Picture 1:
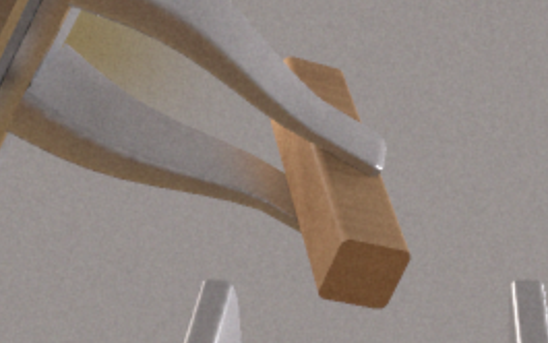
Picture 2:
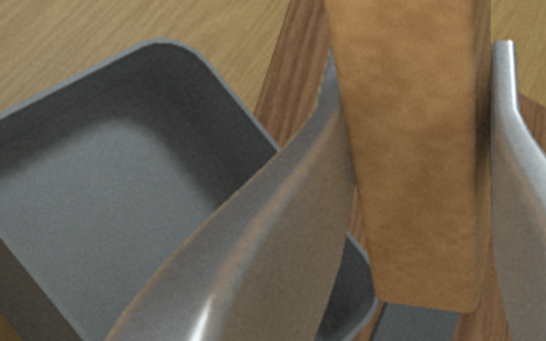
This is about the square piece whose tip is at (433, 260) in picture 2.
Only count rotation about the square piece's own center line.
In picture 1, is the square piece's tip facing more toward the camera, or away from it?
toward

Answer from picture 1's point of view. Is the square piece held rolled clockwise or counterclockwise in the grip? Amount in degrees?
counterclockwise, 9°

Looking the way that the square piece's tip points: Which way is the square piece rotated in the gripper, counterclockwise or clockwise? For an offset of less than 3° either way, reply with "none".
clockwise

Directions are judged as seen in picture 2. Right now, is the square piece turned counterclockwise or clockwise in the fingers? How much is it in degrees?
clockwise, 9°

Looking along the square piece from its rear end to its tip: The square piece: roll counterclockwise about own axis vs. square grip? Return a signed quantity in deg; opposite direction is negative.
-9
